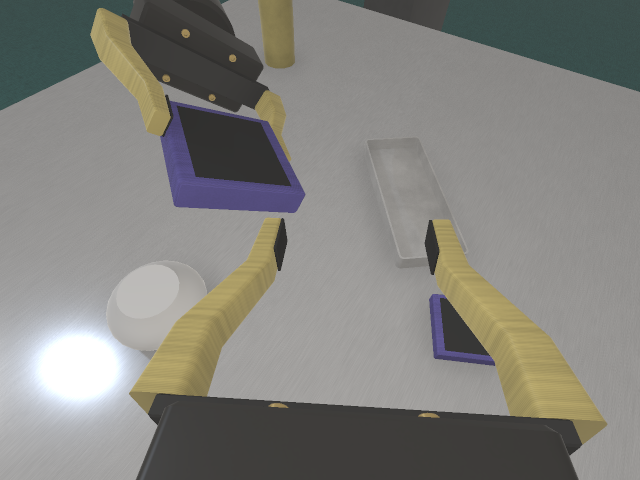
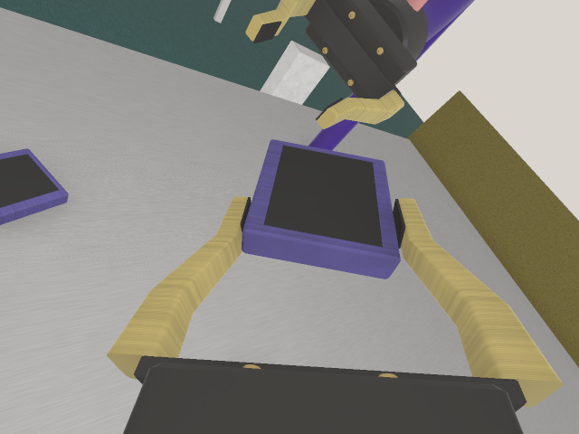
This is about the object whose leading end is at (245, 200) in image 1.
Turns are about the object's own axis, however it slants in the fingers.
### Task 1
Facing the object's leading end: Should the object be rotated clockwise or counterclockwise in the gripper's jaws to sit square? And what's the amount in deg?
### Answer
12° clockwise
